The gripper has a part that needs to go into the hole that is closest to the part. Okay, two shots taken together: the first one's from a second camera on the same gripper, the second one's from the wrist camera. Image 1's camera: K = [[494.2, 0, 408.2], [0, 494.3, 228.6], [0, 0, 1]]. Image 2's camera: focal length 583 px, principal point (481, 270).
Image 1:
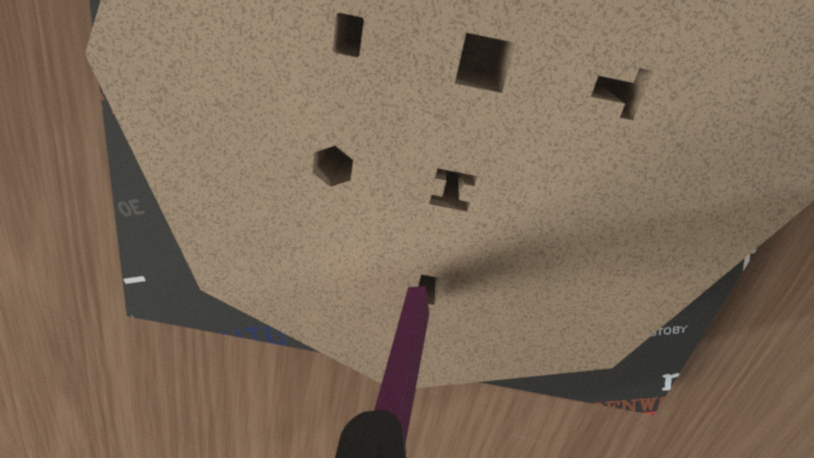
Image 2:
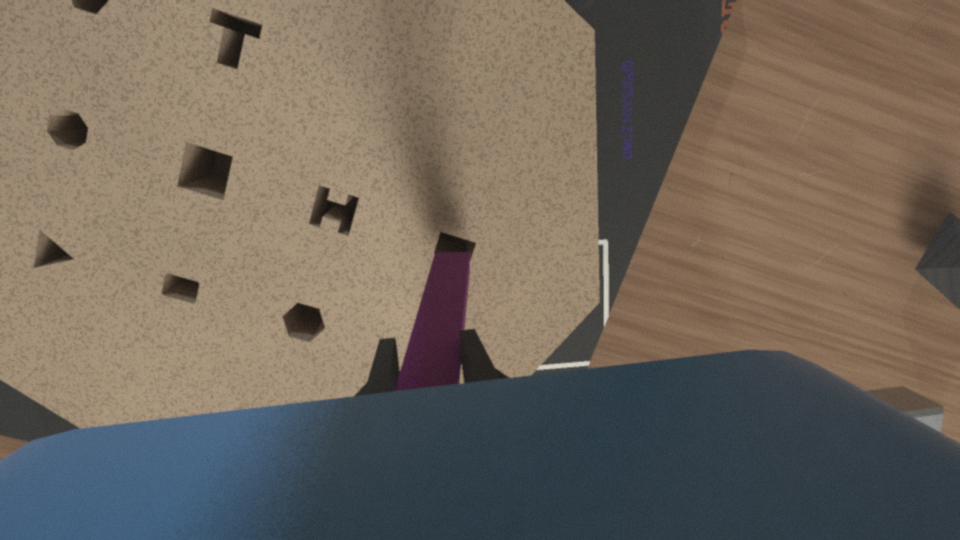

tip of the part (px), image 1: (418, 300)
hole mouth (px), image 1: (427, 289)
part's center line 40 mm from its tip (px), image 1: (398, 389)
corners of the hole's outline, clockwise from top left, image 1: (420, 274), (441, 278), (434, 305), (414, 301)
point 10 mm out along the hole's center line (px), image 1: (426, 308)
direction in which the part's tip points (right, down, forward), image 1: [0.14, -0.41, 0.90]
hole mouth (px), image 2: (455, 247)
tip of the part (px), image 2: (452, 261)
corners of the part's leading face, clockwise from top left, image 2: (434, 252), (469, 252), (470, 270), (435, 271)
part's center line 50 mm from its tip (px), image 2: (437, 339)
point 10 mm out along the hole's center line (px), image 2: (455, 256)
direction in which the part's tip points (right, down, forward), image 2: [0.01, -0.33, 0.94]
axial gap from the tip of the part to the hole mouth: 6.4 mm
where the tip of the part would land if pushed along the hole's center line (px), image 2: (452, 256)
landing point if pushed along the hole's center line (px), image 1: (419, 288)

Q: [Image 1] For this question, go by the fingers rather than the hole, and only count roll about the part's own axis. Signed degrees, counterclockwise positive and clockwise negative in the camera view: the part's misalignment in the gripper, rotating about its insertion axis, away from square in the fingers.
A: -3°

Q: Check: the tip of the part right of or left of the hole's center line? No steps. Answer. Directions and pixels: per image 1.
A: left

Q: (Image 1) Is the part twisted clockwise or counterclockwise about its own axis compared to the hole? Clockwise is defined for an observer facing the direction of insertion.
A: counterclockwise

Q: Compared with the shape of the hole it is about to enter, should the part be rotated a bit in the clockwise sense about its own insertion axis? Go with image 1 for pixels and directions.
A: Yes

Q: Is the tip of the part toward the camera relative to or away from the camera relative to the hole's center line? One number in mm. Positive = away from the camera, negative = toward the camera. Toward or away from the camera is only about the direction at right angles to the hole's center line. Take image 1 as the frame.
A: -0.4

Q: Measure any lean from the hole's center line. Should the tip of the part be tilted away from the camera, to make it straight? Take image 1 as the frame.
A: No

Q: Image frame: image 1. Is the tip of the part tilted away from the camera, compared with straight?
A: Yes

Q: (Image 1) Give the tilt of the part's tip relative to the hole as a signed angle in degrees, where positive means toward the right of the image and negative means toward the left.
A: +4°

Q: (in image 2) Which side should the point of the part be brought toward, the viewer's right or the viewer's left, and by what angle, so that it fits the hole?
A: The viewer's left, 4°

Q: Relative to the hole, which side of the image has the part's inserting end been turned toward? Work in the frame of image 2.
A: Right
